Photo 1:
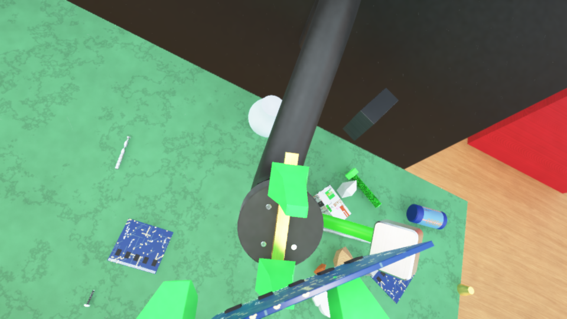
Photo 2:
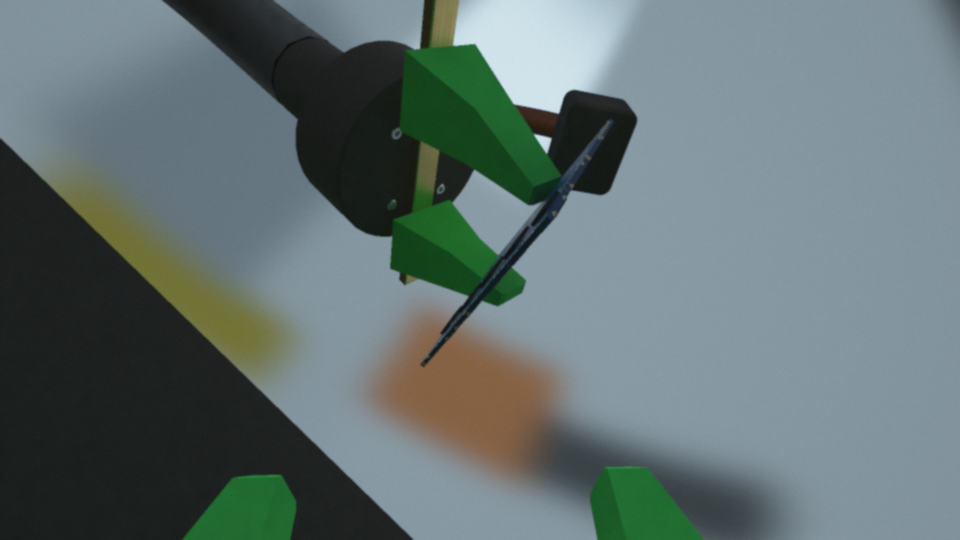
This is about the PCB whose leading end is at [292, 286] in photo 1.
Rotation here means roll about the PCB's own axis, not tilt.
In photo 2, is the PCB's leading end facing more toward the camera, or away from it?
Toward
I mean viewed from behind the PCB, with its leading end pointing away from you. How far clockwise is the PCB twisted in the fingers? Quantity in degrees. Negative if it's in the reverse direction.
-19
